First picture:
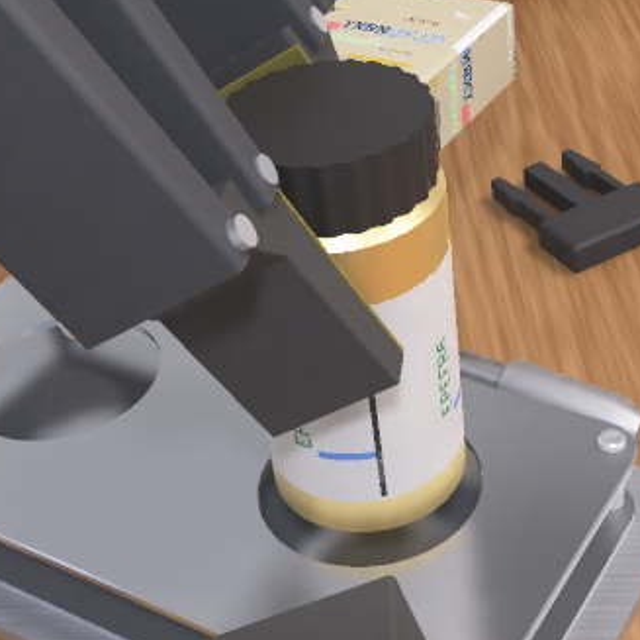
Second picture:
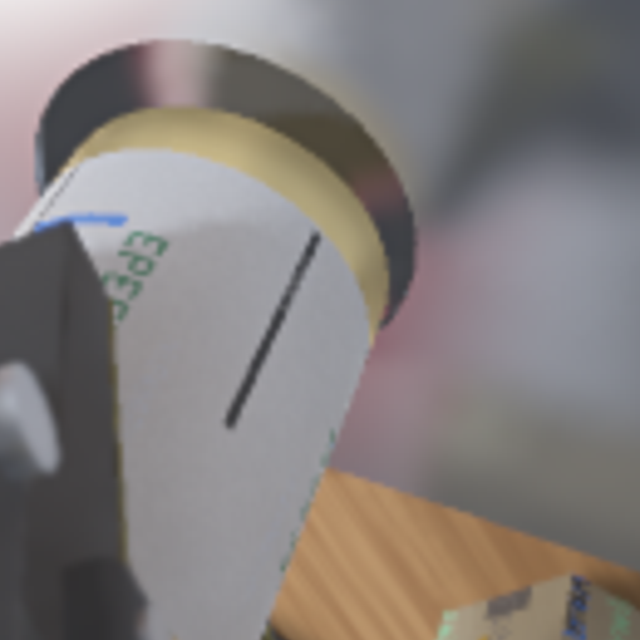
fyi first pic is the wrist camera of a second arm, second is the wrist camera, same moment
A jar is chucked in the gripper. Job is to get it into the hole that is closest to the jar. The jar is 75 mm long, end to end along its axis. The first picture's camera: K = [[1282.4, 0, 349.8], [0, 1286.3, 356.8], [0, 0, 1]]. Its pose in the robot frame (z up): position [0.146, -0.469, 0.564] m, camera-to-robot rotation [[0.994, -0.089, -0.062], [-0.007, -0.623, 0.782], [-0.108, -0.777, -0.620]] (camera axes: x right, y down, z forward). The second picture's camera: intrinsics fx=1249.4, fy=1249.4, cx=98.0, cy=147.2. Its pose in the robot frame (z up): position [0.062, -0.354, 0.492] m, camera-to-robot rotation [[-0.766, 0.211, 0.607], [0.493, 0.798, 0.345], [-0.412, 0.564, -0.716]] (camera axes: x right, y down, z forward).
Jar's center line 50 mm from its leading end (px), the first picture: (340, 246)
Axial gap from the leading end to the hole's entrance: 0.2 mm
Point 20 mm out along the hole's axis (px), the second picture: (138, 345)
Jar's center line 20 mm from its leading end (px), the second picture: (150, 371)
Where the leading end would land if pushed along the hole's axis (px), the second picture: (224, 238)
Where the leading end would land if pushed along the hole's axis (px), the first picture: (370, 470)
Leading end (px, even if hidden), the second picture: (223, 238)
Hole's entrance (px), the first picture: (369, 481)
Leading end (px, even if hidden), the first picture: (370, 469)
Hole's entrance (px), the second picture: (213, 215)
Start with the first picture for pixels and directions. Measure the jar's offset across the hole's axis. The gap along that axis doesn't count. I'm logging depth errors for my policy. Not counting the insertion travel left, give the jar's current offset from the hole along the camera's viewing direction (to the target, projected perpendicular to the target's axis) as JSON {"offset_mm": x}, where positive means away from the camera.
{"offset_mm": 3.0}
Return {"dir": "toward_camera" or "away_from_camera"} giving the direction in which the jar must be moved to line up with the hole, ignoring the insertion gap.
{"dir": "toward_camera"}
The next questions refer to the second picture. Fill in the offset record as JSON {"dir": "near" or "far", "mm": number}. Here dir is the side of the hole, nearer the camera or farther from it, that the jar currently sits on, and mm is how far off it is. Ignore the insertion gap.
{"dir": "far", "mm": 2.1}
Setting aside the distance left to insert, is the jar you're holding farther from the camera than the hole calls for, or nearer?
Farther
